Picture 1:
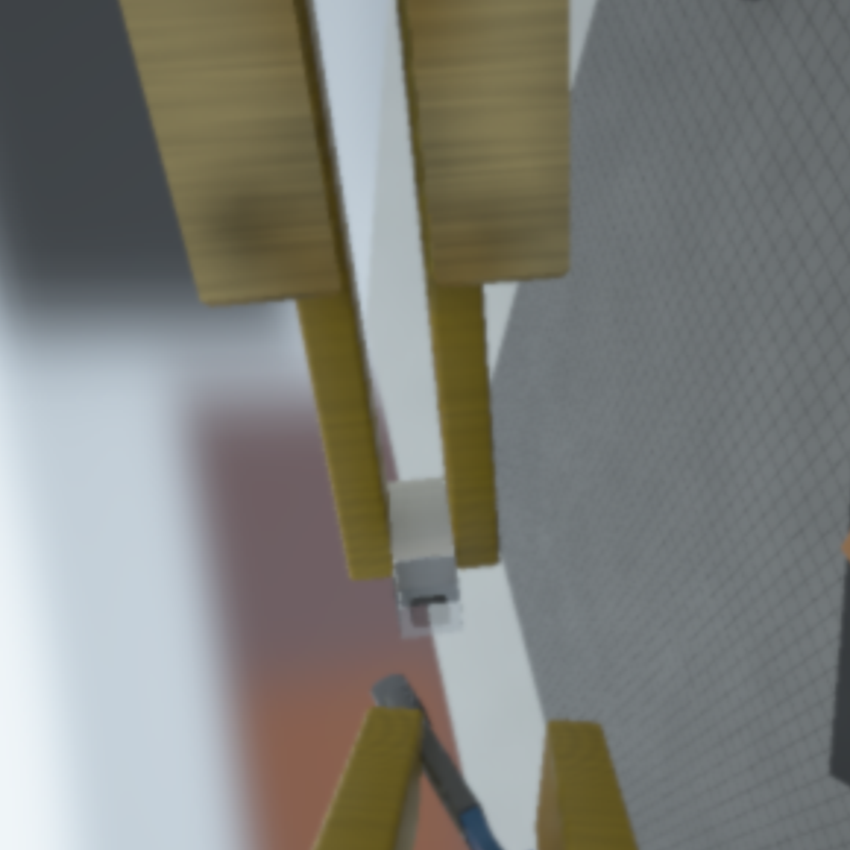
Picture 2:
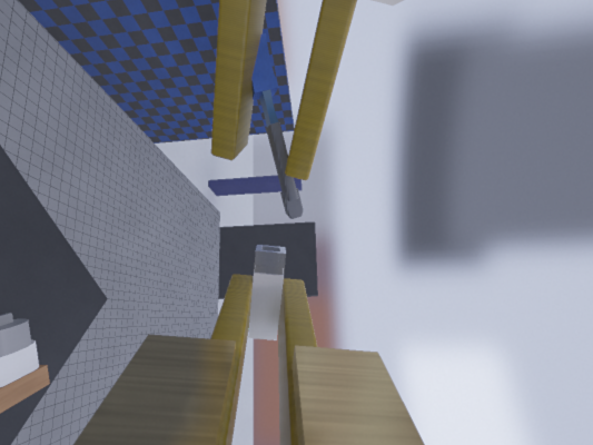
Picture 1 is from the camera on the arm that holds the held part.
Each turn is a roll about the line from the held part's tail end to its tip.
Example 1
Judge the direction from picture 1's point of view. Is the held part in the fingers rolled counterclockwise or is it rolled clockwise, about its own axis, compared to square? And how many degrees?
Counterclockwise, 17 degrees
